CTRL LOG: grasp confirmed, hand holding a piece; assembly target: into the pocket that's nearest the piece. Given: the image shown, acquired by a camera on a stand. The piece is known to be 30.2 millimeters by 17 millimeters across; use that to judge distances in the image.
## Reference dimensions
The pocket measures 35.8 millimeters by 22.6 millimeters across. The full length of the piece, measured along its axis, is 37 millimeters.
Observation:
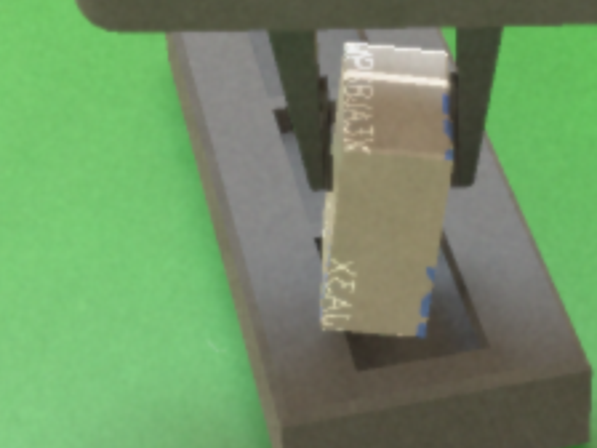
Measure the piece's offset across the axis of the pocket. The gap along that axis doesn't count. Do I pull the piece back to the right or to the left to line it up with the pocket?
right

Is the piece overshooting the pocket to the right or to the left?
left

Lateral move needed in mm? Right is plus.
4.5 mm

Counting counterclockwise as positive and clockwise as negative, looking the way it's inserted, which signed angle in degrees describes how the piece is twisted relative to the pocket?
-13°

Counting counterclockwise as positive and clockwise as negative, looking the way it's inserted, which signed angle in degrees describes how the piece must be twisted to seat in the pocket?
13°

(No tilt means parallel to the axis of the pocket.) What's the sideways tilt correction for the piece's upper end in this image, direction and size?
Left, 8°

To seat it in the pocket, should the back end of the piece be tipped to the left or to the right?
left
